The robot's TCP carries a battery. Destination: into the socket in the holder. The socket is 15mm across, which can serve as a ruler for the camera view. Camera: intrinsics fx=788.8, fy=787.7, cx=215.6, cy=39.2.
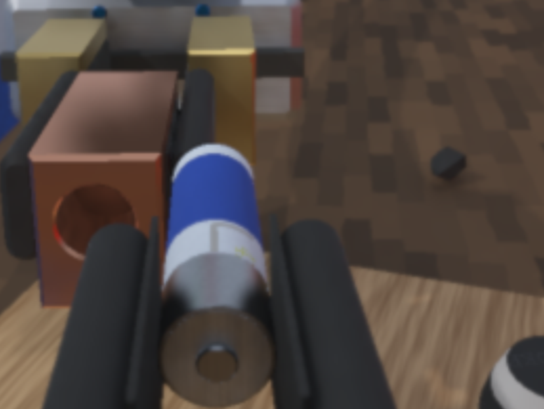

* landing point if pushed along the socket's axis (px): (213, 172)

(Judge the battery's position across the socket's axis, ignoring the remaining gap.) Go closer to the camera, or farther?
Farther.

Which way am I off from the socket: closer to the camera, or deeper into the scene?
Closer to the camera.

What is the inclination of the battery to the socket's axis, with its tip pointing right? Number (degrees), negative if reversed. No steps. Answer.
-1
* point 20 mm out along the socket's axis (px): (75, 281)
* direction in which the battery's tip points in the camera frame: [-0.01, -0.25, 0.97]
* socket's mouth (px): (95, 223)
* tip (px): (213, 180)

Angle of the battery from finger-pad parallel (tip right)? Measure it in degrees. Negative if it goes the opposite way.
0
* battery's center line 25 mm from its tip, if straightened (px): (210, 250)
